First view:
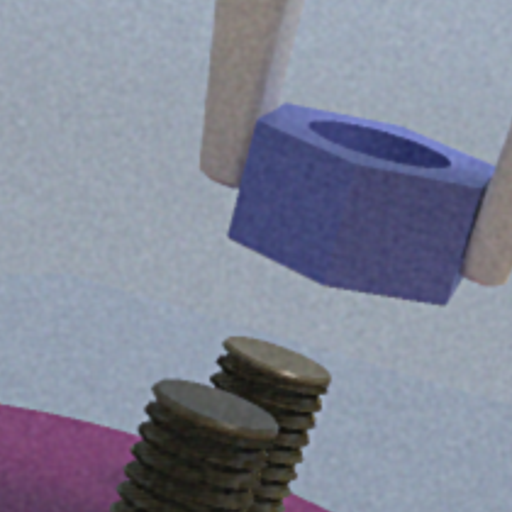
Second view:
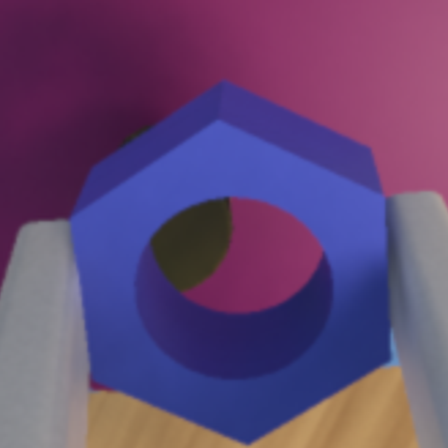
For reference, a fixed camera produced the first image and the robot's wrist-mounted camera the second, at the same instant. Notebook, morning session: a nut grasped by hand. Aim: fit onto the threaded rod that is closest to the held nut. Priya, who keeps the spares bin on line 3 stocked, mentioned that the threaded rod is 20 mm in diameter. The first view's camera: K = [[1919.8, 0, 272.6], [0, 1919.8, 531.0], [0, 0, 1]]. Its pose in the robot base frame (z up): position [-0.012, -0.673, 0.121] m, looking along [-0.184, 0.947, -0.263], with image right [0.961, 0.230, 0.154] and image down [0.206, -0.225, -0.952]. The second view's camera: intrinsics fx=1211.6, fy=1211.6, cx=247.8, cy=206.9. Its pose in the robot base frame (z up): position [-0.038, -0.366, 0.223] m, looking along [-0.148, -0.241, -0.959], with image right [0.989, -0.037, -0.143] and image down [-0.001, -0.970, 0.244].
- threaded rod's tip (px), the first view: (217, 403)
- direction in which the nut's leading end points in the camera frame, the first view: [-0.25, 0.89, 0.38]
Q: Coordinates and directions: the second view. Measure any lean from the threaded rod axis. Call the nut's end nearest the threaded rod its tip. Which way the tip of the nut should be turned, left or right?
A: It should be turned to the left.
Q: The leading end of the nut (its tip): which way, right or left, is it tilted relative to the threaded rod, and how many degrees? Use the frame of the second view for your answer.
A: Right, 3°
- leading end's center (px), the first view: (347, 259)
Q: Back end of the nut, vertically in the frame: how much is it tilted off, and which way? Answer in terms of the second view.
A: 6°, down
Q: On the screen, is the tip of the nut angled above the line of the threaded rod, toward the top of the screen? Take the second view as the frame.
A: Yes
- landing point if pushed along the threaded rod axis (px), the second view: (230, 185)
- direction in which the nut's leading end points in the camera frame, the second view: [0.01, -0.34, 0.94]
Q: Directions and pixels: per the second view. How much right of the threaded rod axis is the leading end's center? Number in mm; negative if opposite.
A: 9.5
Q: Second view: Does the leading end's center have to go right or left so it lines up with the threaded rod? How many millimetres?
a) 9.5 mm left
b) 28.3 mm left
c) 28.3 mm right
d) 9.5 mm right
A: a
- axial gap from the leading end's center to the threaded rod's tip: 25.5 mm
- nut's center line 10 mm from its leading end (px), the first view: (366, 192)
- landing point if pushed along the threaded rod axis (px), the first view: (287, 422)
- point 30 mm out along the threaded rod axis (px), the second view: (155, 295)
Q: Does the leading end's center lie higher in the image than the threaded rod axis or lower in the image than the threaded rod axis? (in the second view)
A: higher
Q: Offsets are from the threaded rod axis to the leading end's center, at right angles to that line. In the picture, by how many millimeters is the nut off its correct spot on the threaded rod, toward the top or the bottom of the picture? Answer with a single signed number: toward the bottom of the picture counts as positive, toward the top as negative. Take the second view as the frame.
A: -6.2 mm
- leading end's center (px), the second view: (237, 232)
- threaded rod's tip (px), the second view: (162, 230)
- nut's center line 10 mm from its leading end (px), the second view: (235, 265)
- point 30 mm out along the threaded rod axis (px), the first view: (286, 207)
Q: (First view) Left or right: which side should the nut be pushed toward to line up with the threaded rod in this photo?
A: left
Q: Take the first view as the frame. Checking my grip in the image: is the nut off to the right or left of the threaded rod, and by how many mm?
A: Right, 10.6 mm
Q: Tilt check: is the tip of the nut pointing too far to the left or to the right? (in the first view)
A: right
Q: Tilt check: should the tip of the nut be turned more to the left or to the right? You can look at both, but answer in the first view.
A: left
